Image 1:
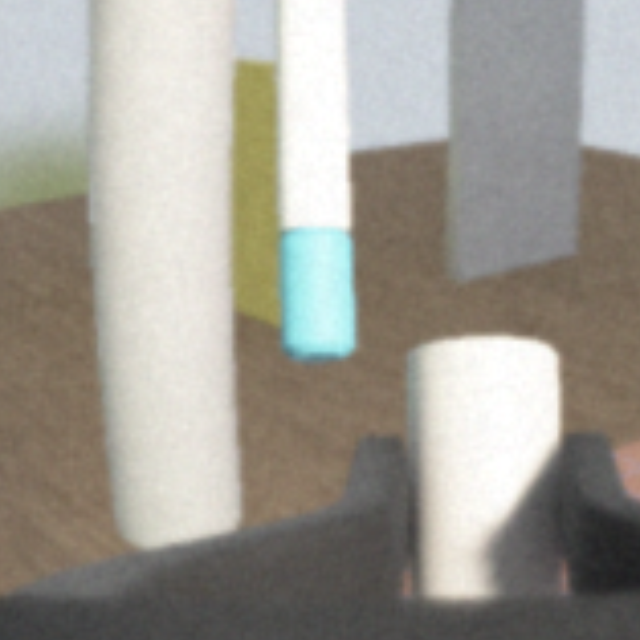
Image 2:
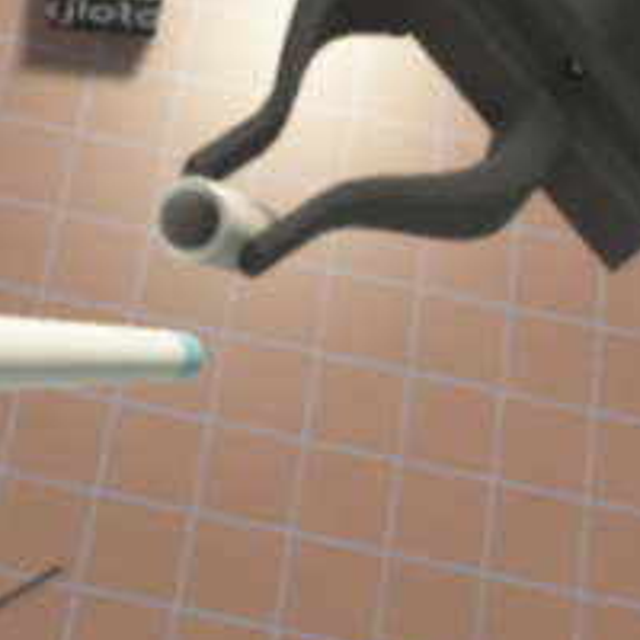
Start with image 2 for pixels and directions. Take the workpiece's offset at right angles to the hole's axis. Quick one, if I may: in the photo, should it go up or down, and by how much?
Up, 24 mm

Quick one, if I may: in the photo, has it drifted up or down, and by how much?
Down, 24 mm

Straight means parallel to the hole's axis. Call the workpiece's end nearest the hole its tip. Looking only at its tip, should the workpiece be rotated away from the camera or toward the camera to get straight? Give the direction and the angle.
Toward the camera, 3.6°

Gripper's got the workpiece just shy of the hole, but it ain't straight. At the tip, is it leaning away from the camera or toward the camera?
Away

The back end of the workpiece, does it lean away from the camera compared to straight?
No
